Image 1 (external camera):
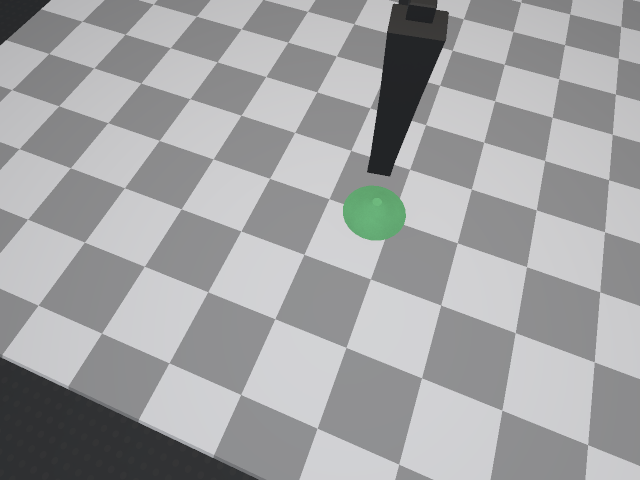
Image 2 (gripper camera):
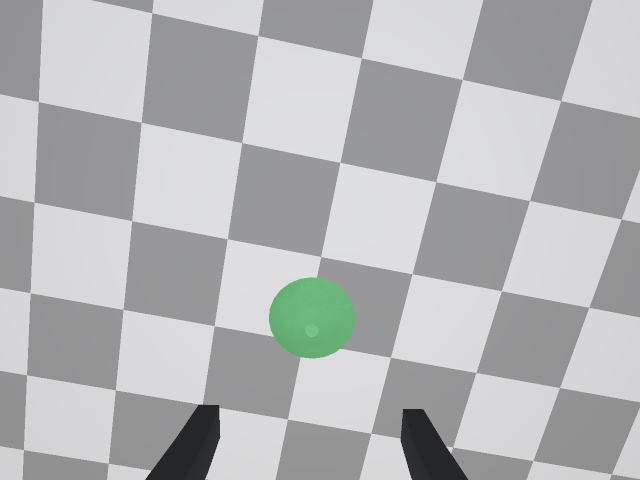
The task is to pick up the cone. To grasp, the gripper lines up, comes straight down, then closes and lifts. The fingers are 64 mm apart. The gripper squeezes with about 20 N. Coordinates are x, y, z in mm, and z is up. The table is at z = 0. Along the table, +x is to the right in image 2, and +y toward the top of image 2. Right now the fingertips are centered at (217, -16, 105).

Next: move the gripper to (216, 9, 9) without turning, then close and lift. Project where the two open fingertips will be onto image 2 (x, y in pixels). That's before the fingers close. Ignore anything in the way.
(256, 272) and (367, 275)

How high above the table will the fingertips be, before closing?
9 mm

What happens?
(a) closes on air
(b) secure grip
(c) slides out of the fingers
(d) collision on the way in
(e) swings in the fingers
a
